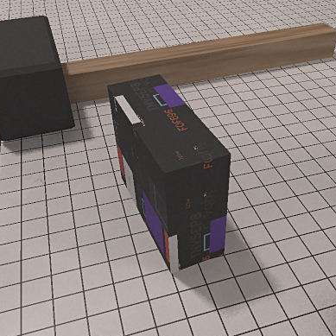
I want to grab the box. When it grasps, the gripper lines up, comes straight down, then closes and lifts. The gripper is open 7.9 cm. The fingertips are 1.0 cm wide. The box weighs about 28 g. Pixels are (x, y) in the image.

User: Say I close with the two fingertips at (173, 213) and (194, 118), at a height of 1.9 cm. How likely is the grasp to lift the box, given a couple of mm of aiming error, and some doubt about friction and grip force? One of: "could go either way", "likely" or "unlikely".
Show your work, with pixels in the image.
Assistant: Way in: a finger hits the box at (180, 146).
Answer: unlikely
